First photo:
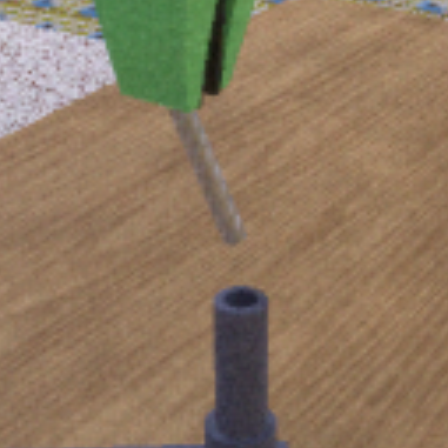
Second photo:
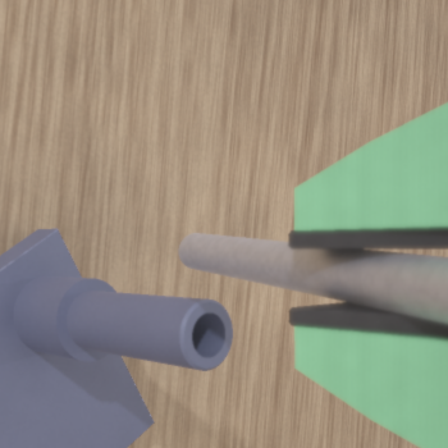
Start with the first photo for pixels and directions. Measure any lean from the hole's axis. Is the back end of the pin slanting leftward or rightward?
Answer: It slants leftward.
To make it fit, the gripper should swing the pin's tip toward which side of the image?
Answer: Left
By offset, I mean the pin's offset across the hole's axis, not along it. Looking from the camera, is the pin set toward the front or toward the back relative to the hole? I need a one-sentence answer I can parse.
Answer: It is set toward the back.
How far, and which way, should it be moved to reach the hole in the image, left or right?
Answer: 0.8 mm right
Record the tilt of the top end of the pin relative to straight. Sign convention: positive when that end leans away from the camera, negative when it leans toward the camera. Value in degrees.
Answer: 6.7°
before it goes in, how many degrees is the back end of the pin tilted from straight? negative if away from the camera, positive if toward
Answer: -6.7°
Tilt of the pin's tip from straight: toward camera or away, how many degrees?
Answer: Toward, 6.7°
